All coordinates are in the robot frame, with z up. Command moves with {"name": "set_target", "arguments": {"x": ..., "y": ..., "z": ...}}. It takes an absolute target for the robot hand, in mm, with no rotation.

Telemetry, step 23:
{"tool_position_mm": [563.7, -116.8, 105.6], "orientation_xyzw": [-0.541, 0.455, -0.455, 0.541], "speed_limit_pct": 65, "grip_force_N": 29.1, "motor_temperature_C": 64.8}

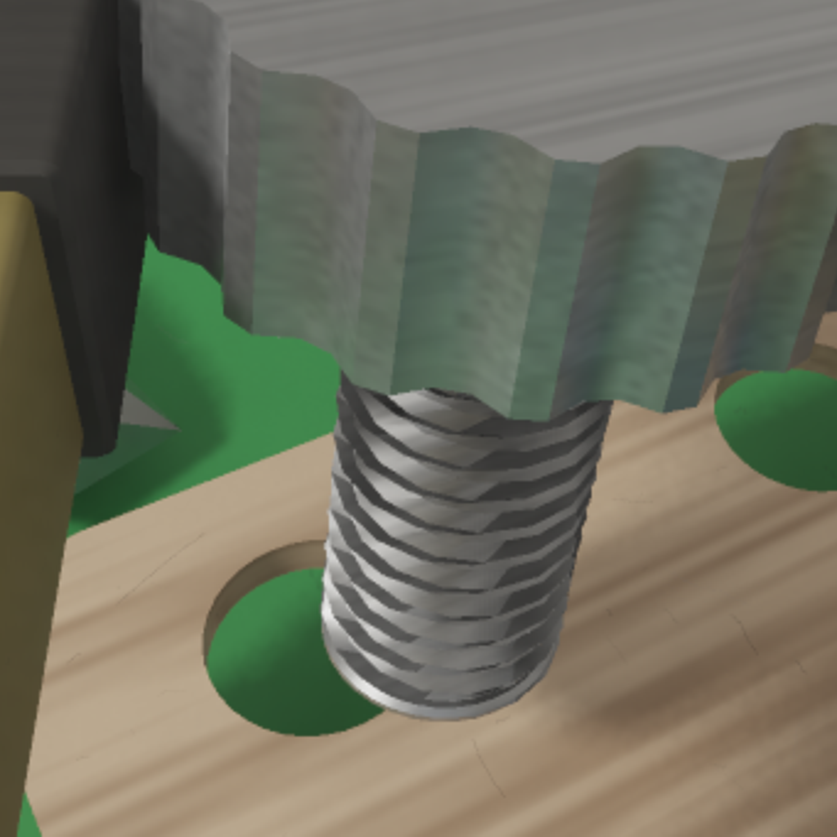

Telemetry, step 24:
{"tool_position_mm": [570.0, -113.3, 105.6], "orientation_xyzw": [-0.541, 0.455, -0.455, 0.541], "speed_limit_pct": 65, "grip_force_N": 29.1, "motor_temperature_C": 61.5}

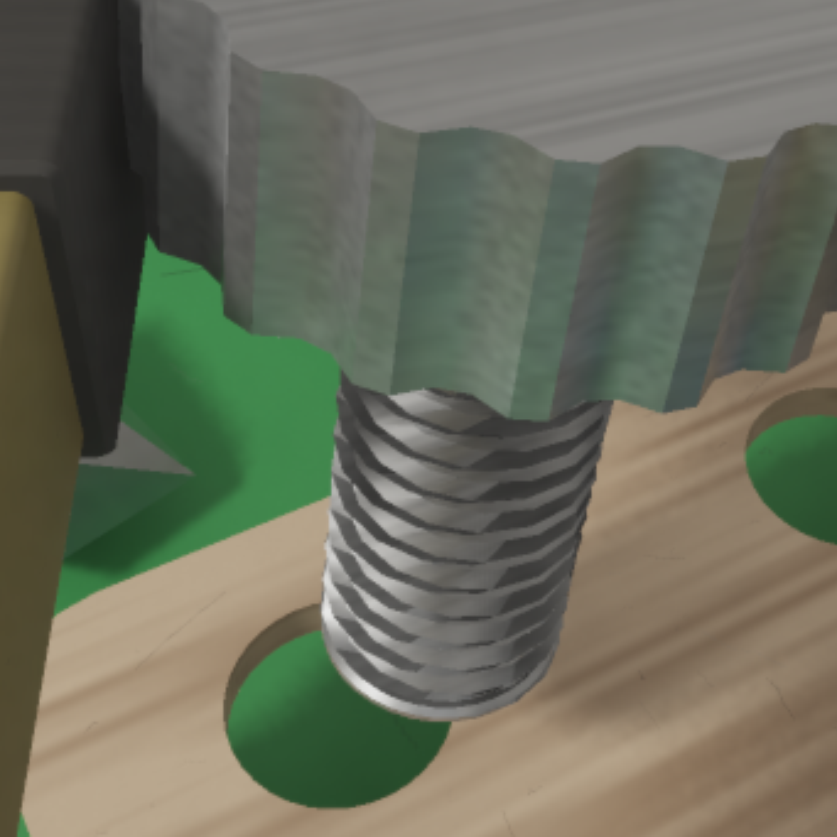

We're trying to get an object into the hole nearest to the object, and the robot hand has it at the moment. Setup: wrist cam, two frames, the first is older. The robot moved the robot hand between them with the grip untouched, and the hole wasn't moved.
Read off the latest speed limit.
65%
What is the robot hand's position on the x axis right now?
570.0 mm
